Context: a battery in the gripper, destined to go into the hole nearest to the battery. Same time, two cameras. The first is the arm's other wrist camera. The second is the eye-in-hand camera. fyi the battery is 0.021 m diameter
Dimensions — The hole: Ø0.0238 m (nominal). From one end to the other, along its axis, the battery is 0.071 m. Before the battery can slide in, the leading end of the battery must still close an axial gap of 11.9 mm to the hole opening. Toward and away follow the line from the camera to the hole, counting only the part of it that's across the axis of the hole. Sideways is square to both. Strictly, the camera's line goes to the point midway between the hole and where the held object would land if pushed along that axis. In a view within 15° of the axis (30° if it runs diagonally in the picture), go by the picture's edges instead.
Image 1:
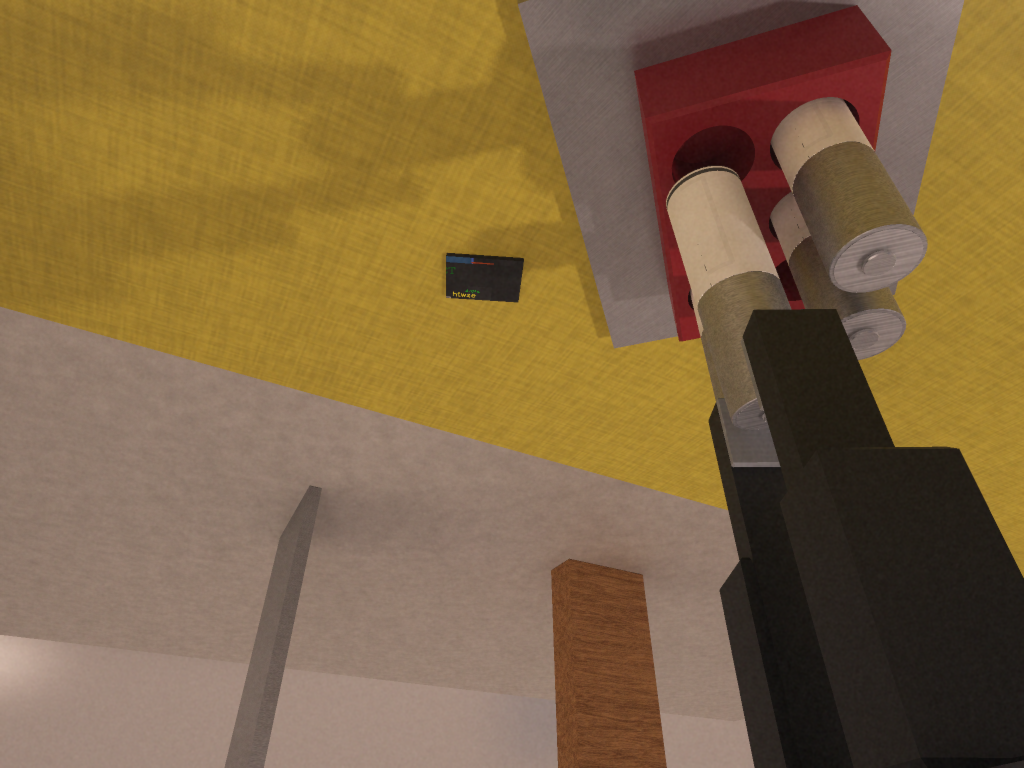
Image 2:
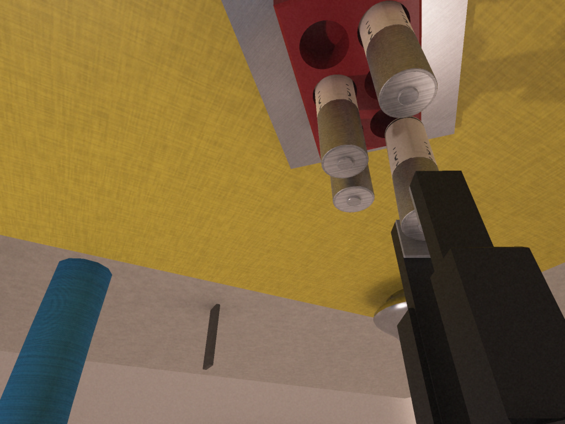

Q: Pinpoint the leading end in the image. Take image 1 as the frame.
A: [702, 194]
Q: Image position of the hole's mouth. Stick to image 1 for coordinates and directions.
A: [712, 163]
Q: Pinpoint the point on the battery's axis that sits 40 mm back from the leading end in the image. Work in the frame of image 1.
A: [742, 307]
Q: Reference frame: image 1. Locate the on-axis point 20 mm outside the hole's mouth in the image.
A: [726, 205]
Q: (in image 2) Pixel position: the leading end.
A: [404, 132]
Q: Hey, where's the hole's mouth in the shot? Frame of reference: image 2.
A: [390, 122]
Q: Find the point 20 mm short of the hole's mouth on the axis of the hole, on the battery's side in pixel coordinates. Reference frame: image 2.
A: [397, 145]
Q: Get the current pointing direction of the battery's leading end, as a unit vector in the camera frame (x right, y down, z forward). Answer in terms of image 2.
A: [0.11, -0.70, 0.70]
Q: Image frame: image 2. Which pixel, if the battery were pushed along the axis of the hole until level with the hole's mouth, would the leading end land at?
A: [399, 119]
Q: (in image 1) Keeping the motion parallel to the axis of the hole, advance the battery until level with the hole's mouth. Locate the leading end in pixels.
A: [695, 169]
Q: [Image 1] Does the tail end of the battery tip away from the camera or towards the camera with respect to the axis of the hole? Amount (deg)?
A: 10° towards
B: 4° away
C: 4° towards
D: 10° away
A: D
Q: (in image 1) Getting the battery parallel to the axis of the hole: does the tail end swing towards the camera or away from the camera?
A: towards
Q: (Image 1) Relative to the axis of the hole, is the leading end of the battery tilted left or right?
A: left
